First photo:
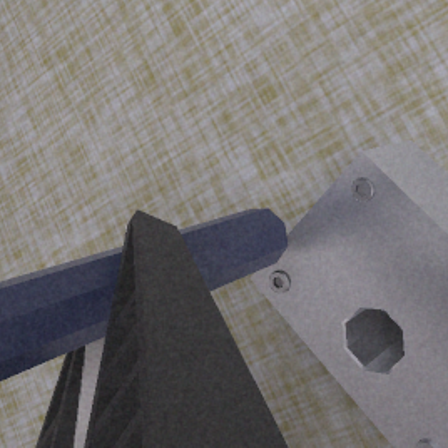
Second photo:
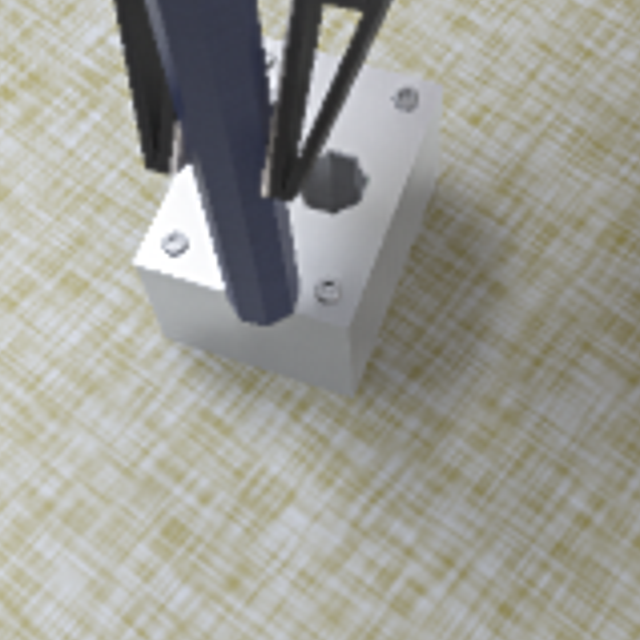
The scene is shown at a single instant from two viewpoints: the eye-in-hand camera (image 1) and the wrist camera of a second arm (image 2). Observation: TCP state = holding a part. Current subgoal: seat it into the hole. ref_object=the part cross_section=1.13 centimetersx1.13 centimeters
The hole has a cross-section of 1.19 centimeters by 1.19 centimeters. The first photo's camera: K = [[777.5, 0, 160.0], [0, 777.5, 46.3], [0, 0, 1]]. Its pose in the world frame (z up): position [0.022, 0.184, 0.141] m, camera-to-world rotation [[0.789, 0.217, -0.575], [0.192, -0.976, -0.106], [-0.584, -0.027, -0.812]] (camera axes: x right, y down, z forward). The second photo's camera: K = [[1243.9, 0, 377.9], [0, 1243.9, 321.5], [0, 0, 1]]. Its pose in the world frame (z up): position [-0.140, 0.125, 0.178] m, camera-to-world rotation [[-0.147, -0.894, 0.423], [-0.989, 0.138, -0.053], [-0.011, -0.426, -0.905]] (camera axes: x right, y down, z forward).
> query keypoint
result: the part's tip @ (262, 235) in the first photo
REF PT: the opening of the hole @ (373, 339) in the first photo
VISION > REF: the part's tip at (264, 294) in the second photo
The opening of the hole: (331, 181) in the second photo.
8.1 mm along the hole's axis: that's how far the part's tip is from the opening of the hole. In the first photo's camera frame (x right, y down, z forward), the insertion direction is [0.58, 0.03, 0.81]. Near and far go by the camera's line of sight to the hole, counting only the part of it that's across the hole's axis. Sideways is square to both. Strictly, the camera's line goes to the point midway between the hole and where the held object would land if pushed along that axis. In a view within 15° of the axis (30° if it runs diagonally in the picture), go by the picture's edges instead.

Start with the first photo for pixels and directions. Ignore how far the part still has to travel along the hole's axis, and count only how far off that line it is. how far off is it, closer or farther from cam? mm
farther, 6.8 mm
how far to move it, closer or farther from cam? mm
closer, 6.8 mm
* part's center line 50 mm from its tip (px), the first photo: (110, 290)
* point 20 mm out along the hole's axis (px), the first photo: (333, 370)
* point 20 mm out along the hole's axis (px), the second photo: (326, 117)
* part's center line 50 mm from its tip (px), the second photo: (227, 119)
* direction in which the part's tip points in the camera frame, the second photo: [0.01, 0.43, 0.90]
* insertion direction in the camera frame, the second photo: [0.01, 0.43, 0.90]
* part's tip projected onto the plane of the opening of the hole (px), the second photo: (268, 315)
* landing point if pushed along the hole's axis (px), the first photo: (280, 229)
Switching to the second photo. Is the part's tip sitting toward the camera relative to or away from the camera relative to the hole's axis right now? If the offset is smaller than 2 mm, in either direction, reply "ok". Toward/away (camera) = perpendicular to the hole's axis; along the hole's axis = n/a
toward
